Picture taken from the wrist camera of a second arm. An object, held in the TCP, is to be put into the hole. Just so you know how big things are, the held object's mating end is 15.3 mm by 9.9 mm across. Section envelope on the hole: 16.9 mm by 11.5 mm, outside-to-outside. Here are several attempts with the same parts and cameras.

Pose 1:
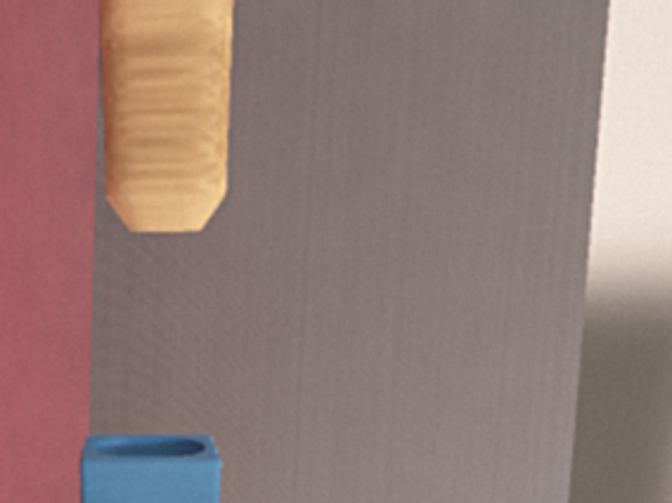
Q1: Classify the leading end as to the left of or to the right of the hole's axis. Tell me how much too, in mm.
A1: Right, 1.9 mm
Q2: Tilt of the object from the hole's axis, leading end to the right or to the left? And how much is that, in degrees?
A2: Right, 0.8 degrees
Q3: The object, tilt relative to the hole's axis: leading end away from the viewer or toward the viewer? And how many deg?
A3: Away, 2.7 degrees
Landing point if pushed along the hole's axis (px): (161, 446)

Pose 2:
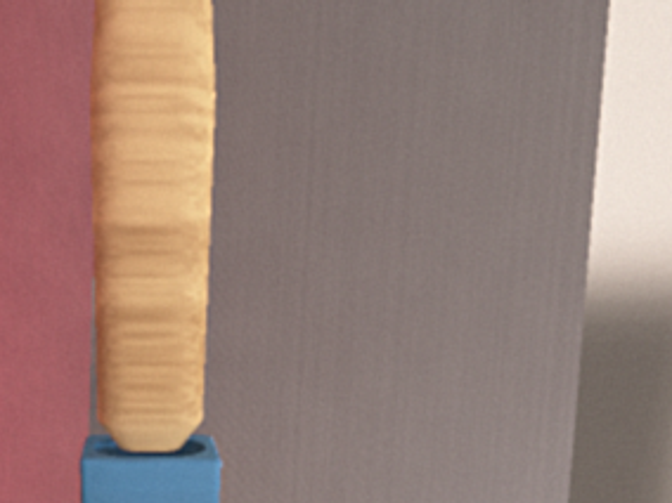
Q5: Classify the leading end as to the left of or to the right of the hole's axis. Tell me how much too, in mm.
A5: 0.0 mm
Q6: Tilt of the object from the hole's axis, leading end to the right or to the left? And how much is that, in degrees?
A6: 0.0 degrees
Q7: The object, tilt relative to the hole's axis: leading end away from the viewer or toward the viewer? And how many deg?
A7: 0.0 degrees
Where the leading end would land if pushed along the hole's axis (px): (149, 446)

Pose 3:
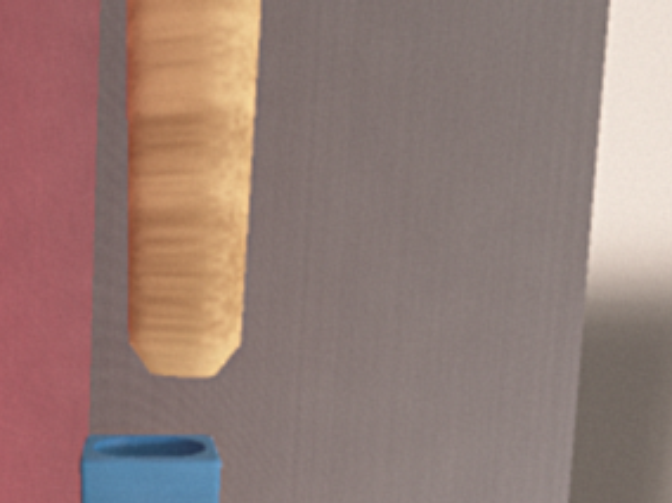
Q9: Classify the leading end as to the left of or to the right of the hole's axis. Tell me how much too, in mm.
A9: Right, 4.6 mm
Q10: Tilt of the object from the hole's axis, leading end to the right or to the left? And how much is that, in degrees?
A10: 0.0 degrees
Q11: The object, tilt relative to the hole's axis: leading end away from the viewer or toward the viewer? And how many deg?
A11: 0.0 degrees
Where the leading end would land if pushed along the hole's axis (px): (180, 453)

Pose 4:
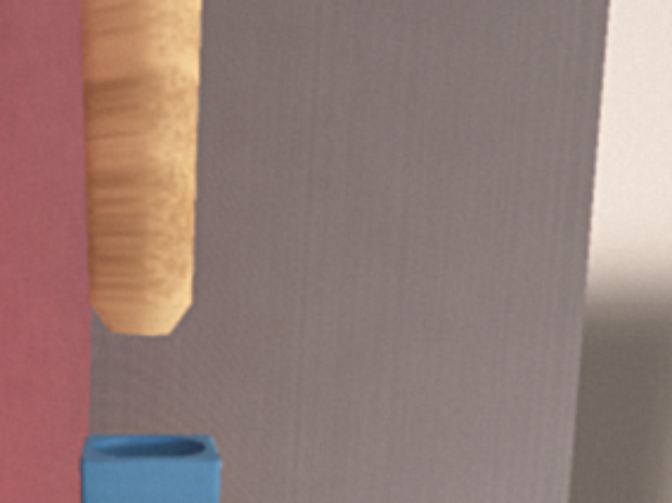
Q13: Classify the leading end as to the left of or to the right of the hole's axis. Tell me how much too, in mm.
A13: Left, 1.5 mm
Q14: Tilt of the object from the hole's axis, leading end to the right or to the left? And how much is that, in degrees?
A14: 0.0 degrees
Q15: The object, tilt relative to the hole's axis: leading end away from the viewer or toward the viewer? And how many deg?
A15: 0.0 degrees
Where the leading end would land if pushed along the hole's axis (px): (139, 441)

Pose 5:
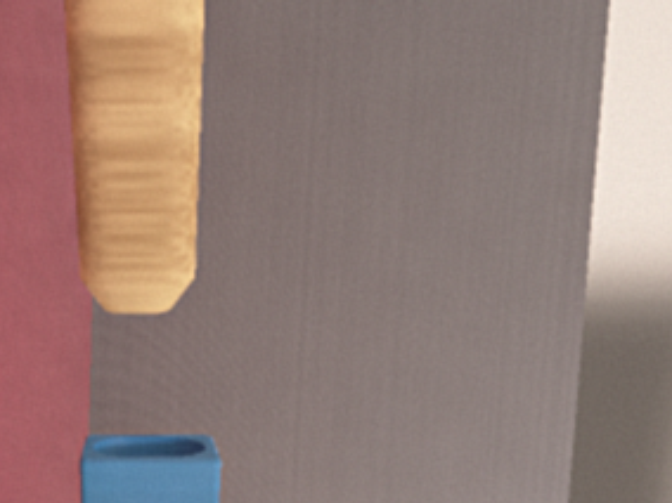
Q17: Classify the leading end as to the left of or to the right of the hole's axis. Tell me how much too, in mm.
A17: Left, 1.8 mm
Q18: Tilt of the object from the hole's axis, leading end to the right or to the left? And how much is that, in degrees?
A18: Right, 0.6 degrees
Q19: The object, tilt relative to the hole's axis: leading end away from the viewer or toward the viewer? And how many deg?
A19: Away, 10.7 degrees
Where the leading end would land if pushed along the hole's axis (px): (137, 446)

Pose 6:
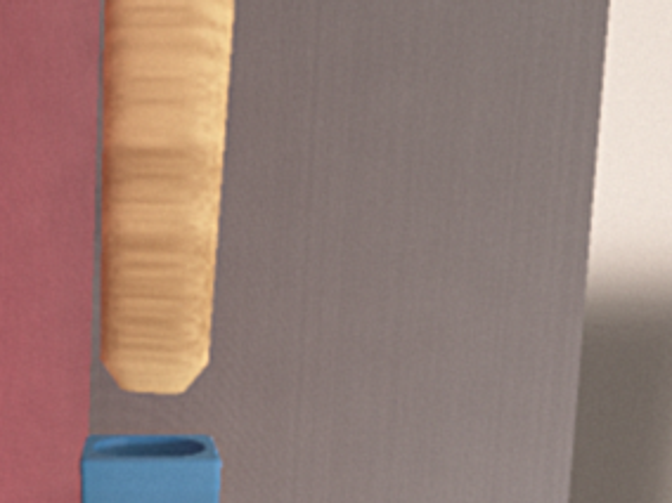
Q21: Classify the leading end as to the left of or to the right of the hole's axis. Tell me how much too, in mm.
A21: Right, 0.3 mm
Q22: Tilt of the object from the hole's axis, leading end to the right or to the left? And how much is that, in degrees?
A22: Left, 1.9 degrees
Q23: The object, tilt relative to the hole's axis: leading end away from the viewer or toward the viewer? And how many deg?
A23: Toward, 1.3 degrees
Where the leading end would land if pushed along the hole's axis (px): (151, 446)

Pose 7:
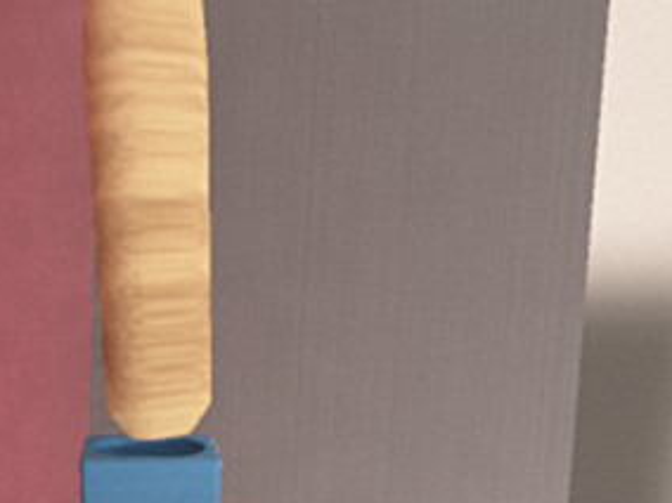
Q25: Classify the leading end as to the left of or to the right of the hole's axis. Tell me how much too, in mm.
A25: Right, 1.5 mm
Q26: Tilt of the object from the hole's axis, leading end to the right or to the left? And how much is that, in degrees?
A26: Right, 3.0 degrees
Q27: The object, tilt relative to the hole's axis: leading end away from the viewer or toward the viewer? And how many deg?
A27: Toward, 2.5 degrees
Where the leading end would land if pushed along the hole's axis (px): (159, 452)

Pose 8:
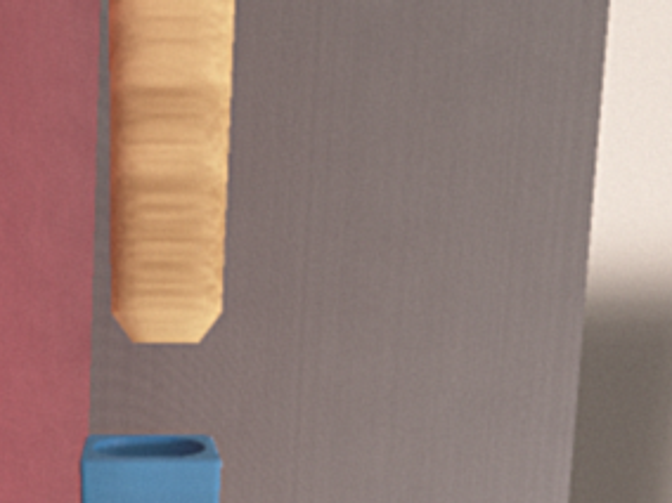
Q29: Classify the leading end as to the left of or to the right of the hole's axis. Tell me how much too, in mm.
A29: Right, 2.1 mm
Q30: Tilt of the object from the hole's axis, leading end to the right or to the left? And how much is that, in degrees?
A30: Left, 0.2 degrees
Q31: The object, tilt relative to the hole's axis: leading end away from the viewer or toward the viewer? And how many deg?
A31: Toward, 6.4 degrees
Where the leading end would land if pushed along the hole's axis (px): (163, 445)
